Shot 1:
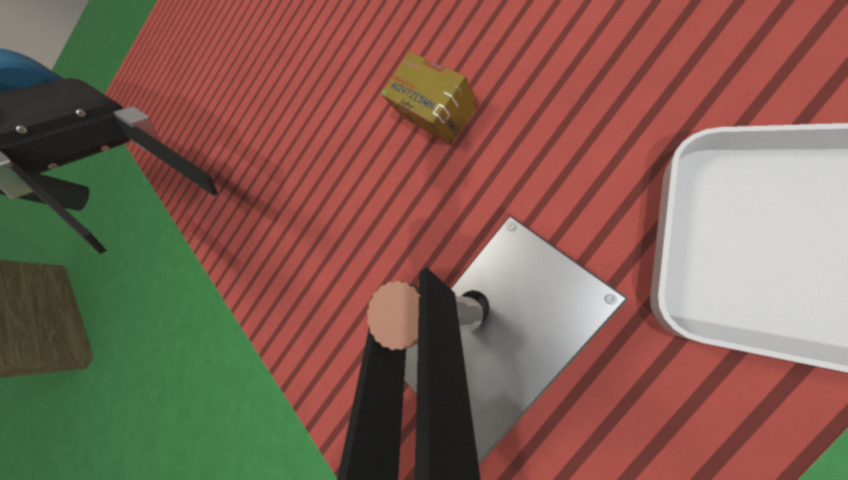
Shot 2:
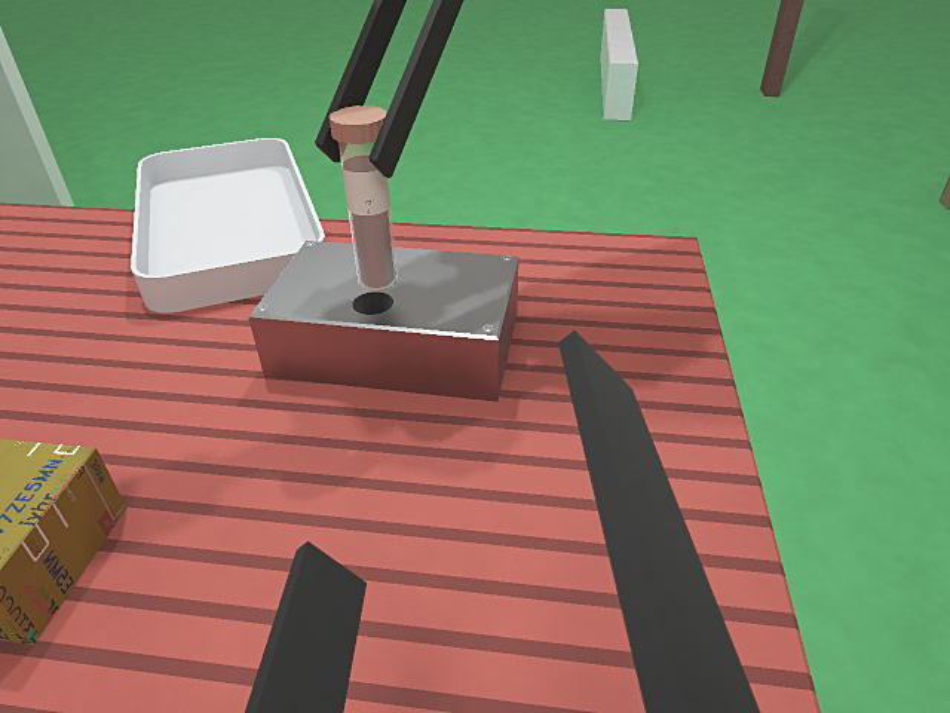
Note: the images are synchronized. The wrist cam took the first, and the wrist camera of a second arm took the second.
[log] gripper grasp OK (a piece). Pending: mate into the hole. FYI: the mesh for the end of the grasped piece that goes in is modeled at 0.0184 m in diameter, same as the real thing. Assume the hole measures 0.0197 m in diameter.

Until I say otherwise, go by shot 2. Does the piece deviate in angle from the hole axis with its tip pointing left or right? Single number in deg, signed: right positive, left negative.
0

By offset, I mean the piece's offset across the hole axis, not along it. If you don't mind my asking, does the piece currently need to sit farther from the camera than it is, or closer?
closer

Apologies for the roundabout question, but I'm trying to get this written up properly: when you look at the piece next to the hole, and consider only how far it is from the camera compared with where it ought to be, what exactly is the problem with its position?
It's too far from the camera

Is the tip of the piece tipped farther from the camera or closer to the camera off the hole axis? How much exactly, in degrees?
0°

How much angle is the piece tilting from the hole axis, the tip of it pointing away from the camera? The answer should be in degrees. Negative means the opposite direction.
0

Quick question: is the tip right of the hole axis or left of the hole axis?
right

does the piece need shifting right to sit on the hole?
no

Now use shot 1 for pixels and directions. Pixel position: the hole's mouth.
[473, 307]

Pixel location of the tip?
[467, 314]

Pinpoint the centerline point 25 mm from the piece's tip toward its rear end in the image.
[450, 314]

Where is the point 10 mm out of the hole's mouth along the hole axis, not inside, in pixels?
[467, 306]

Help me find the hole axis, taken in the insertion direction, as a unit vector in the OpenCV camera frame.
[0.43, 0.20, 0.88]

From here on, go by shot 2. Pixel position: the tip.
[378, 281]

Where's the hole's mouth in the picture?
[372, 303]

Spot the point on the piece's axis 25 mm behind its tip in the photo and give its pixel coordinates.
[372, 233]

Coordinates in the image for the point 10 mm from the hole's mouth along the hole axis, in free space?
[370, 285]

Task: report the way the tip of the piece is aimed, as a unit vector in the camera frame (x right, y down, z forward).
[0.01, 0.79, 0.61]

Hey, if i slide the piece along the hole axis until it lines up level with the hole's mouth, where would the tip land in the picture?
[380, 300]

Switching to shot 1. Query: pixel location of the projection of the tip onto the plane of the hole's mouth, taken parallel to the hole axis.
[473, 314]

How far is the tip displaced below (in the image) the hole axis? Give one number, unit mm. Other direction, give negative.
4.0

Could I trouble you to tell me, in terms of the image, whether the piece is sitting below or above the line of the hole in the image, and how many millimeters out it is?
Below, 4.0 mm
